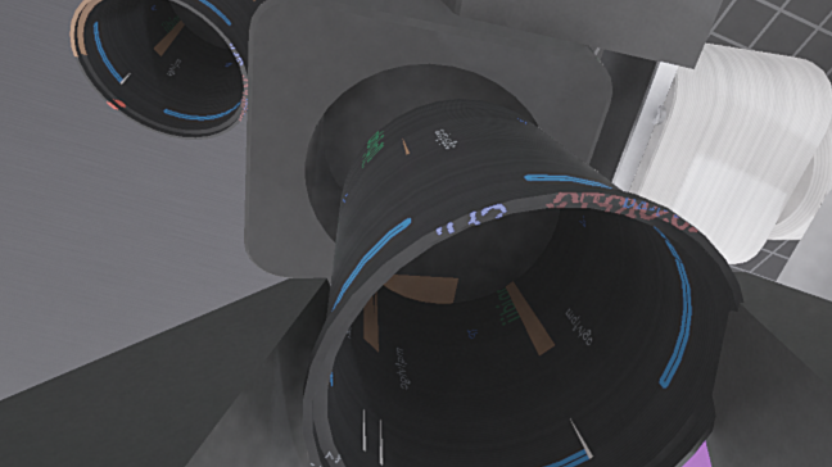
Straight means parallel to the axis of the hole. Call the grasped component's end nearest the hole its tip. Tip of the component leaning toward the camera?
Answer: No

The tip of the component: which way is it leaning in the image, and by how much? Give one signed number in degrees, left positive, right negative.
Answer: 10°

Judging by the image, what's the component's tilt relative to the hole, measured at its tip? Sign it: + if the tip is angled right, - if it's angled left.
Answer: -10°

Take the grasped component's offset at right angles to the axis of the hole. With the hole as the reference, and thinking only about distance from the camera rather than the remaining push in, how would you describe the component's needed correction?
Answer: Further from the camera

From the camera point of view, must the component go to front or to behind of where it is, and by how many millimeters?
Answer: To behind, 2 mm

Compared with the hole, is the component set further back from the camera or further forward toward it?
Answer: Further forward

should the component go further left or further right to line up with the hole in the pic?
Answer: further left

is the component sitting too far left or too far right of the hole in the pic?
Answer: too far right

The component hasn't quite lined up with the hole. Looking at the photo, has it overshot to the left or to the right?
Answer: It has overshot to the right.
